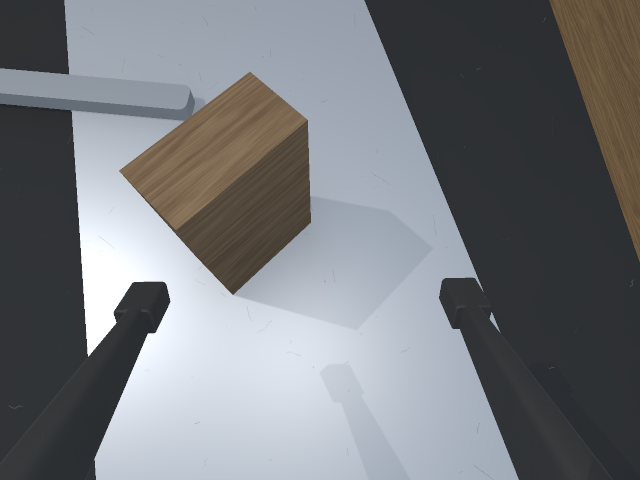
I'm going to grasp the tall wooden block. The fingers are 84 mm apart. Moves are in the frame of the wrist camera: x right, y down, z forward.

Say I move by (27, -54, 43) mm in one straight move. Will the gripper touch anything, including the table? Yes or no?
Yes

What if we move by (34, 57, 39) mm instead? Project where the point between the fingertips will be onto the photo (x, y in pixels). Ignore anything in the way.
(392, 419)

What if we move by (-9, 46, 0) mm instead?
(275, 438)

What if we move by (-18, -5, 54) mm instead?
(268, 264)

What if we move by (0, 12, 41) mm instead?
(308, 306)
